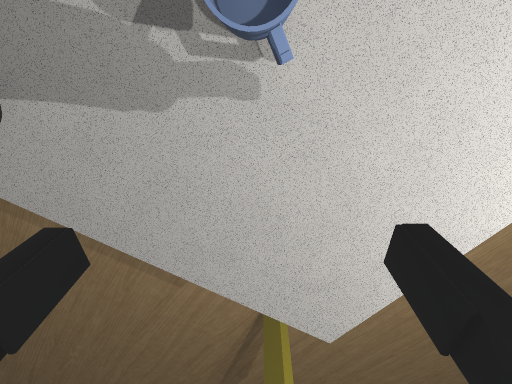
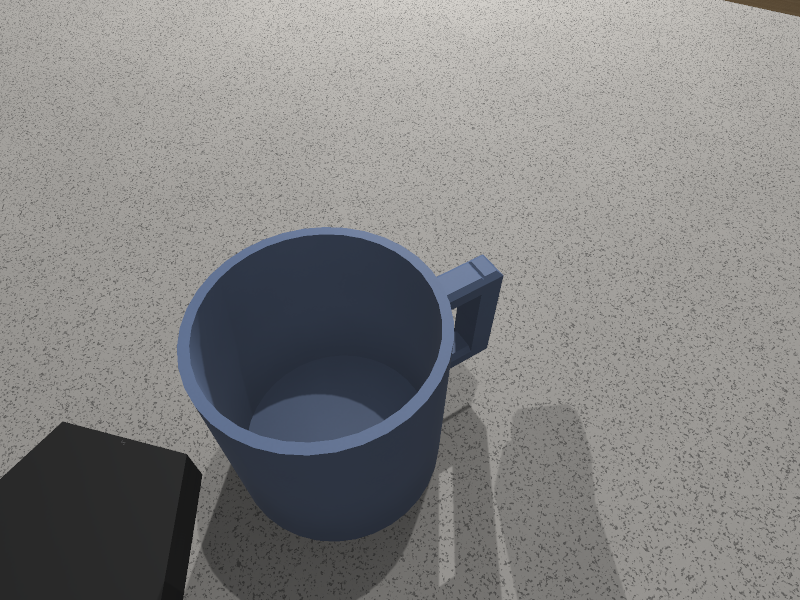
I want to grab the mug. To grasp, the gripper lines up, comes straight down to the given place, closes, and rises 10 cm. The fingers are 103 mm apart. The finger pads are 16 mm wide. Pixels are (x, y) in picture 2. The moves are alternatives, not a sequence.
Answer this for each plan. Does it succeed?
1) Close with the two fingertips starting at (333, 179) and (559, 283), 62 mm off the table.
No
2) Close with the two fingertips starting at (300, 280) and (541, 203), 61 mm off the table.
No
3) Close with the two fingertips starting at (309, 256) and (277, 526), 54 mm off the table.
Yes
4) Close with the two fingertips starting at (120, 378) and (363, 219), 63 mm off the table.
No
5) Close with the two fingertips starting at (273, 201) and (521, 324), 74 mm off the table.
No
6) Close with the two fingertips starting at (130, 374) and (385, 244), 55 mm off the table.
No
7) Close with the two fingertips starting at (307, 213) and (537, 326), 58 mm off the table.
Yes
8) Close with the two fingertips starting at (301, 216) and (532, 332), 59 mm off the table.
Yes
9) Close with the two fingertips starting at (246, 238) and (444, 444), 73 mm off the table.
Yes
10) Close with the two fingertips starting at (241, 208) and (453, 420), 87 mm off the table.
No
